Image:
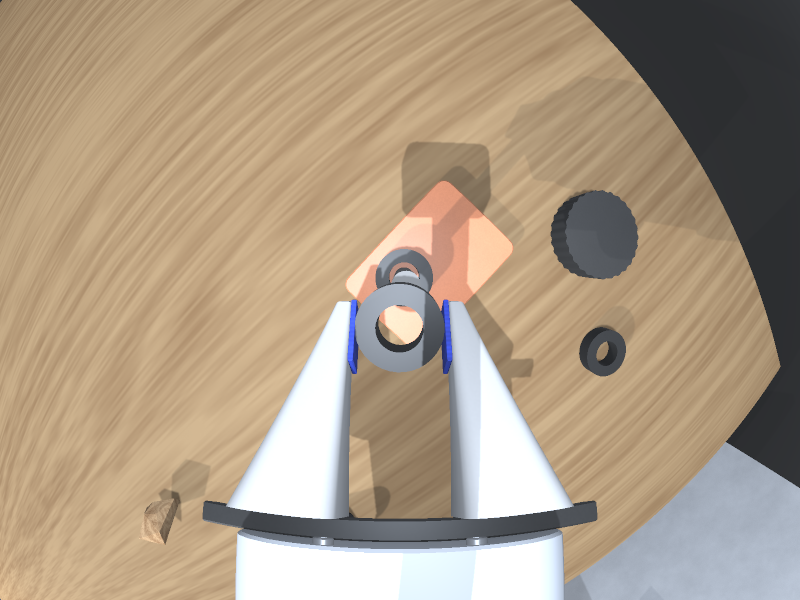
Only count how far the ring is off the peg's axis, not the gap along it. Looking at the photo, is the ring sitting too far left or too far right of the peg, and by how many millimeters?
Too far left, 1.8 mm
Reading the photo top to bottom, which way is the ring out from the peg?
Toward the bottom
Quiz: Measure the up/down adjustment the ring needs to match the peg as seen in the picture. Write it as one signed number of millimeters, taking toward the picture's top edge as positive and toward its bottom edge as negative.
+12.0 mm
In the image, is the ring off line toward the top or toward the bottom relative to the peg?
Toward the bottom
